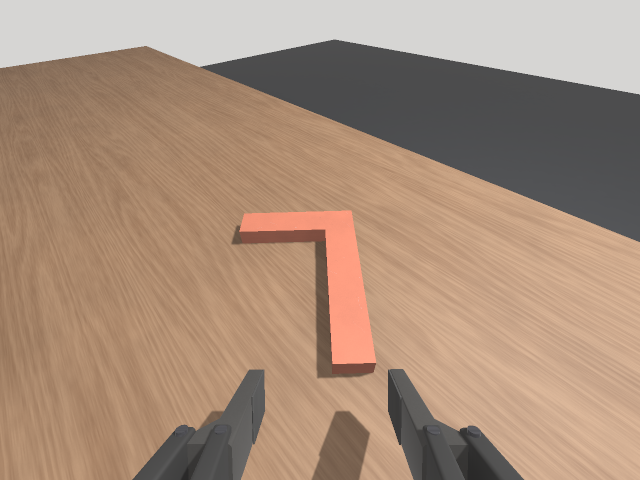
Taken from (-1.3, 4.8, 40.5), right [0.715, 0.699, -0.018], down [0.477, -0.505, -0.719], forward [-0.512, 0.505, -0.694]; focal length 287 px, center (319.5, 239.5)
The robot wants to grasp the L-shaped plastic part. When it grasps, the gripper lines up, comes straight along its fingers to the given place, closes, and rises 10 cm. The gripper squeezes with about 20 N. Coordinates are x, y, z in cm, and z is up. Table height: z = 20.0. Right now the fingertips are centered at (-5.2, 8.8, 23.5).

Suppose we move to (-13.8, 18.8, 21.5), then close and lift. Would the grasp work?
Yes
